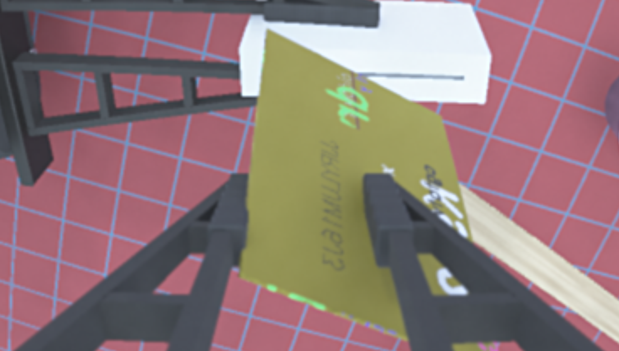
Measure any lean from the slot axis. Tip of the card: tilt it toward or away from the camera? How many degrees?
Away, 4°
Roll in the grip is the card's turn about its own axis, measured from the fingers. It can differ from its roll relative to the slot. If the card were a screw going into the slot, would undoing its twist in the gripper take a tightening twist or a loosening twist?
It would take a loosening twist of 30 degrees.
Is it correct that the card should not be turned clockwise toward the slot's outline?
Yes
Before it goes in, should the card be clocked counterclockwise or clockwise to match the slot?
counterclockwise
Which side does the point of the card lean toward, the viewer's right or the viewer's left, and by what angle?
The viewer's left, 3°
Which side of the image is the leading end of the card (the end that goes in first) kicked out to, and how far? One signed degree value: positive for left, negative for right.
3°
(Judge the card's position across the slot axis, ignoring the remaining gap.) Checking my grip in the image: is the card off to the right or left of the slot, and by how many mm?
Left, 2.1 mm
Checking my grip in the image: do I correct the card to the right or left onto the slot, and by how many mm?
Right, 2.1 mm
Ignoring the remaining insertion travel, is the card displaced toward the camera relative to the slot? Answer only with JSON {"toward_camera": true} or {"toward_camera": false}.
{"toward_camera": true}
